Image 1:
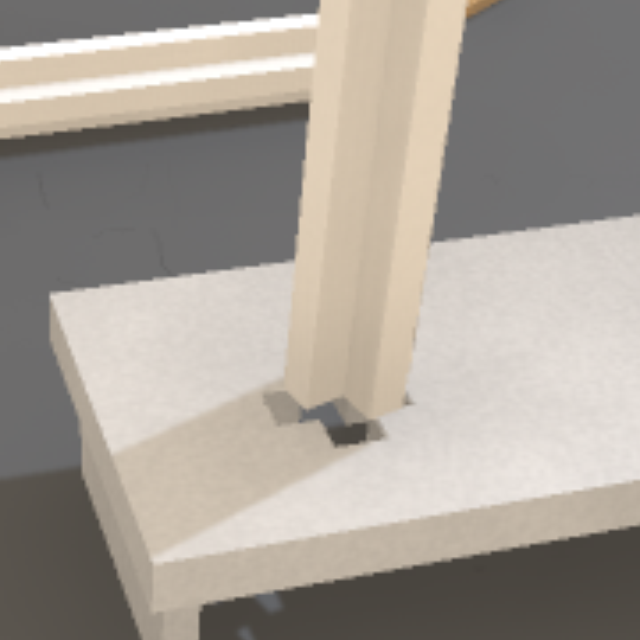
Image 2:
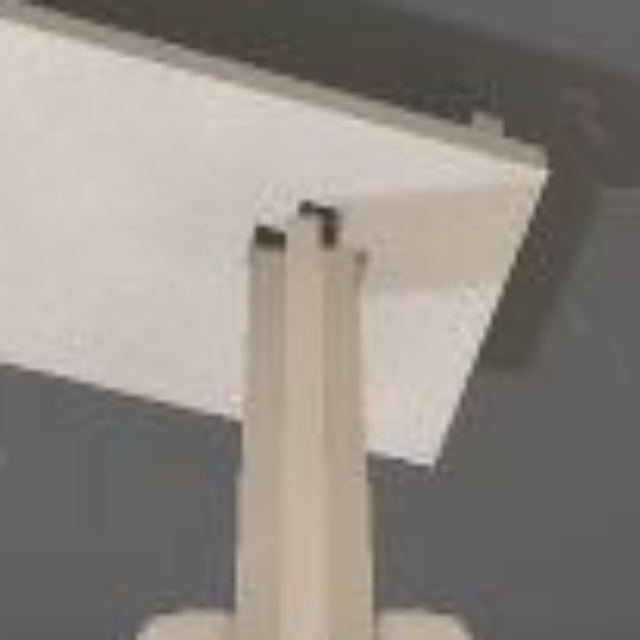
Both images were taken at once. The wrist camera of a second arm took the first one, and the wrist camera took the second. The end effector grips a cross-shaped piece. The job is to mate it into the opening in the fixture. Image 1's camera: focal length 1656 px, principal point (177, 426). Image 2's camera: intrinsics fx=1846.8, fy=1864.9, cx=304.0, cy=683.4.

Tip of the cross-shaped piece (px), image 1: (346, 386)
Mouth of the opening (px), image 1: (336, 397)
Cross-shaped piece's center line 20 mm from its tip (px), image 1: (373, 172)
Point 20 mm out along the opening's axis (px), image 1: (361, 187)
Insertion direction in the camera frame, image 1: [-0.03, 0.77, 0.64]
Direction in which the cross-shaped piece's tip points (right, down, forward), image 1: [-0.03, 0.77, 0.64]
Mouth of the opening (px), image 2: (307, 259)
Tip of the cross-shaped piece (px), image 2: (303, 261)
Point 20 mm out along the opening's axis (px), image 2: (308, 366)
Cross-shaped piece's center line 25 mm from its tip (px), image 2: (304, 398)
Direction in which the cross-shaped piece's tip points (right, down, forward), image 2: [0.00, -0.65, 0.76]
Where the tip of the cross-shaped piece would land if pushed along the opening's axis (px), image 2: (303, 253)
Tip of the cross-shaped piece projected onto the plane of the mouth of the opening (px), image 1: (344, 400)
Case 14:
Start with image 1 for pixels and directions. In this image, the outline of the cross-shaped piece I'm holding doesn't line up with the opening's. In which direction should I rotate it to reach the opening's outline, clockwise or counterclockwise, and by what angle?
Clockwise, 16.0°.
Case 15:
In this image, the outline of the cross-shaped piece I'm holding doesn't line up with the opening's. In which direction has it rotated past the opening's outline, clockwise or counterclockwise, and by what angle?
Counterclockwise, 16.0°.
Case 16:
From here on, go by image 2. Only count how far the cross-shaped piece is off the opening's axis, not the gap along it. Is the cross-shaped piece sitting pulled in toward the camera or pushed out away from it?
Pulled in toward the camera, 1 mm.
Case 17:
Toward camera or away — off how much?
1 mm toward the camera.
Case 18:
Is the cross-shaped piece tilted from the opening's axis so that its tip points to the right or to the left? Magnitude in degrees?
0.0°
